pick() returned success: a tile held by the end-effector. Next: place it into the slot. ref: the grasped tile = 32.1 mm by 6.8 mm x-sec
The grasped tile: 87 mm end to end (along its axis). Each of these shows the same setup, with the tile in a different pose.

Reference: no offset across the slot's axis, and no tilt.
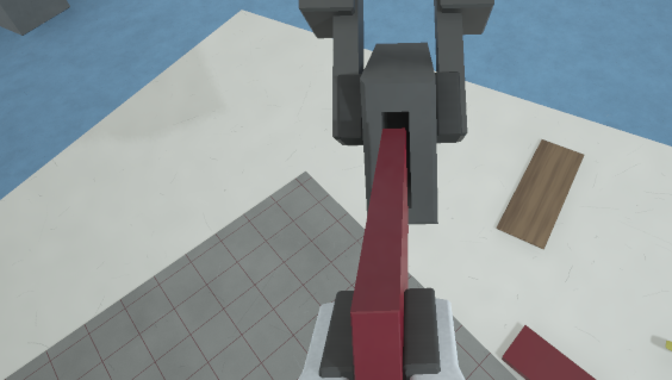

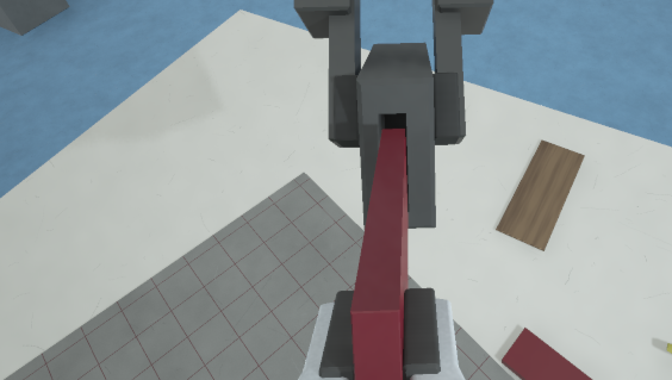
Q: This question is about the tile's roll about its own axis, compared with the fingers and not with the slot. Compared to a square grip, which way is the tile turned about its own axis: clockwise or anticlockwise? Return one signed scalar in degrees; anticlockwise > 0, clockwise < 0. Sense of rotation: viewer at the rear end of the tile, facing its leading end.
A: 0

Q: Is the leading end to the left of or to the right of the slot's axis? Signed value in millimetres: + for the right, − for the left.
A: 0.9

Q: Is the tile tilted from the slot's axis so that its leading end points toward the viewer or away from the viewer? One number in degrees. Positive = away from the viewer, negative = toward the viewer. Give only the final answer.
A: 0

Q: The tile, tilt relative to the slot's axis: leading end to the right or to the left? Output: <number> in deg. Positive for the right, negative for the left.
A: 0
